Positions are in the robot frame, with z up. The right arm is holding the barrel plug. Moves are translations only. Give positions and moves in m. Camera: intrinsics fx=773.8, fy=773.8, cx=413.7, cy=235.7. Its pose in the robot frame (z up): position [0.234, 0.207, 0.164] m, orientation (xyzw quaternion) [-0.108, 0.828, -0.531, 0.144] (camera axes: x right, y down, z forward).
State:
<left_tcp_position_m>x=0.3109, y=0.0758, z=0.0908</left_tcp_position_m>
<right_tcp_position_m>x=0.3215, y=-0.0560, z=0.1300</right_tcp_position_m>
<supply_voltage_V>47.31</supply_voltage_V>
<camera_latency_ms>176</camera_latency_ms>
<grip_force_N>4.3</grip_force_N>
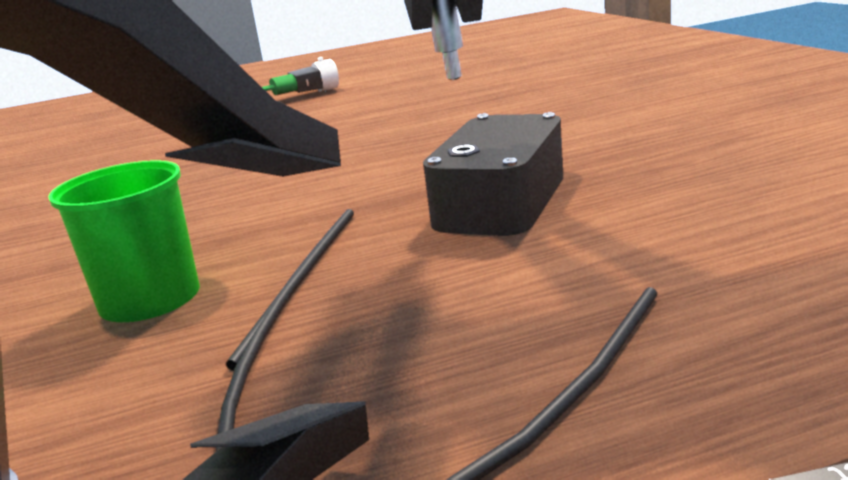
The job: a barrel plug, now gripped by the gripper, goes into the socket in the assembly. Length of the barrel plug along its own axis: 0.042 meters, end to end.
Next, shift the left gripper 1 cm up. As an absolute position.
x=0.3109, y=0.0758, z=0.1008

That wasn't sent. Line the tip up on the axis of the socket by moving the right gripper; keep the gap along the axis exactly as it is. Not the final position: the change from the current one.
x=-0.0011, y=0.0017, z=0.0000
